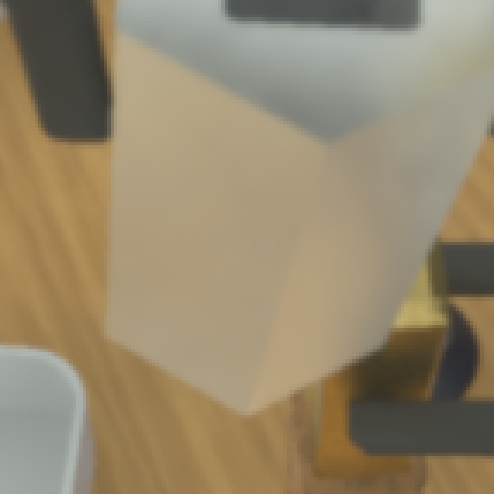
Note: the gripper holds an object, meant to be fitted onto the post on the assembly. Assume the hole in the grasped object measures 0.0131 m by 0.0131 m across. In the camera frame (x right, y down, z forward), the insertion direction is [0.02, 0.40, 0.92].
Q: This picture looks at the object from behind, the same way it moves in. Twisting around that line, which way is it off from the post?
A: Clockwise.
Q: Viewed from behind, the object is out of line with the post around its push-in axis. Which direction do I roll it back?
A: Counterclockwise
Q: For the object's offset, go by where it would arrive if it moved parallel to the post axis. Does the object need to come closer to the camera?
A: No.
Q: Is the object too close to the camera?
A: Yes.
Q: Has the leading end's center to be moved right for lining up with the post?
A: Yes
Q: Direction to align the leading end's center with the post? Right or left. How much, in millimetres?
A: Right, 13.4 mm
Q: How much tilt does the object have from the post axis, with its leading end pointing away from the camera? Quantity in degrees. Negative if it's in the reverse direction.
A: -0.7
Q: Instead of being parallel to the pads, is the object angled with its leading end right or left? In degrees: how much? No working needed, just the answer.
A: Left, 7.2°
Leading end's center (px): (245, 270)
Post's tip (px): (382, 261)
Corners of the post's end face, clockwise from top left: (324, 218), (428, 211), (441, 306), (333, 313)
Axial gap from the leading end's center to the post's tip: 1.8 mm
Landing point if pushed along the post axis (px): (245, 277)
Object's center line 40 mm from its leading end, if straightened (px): (231, 28)
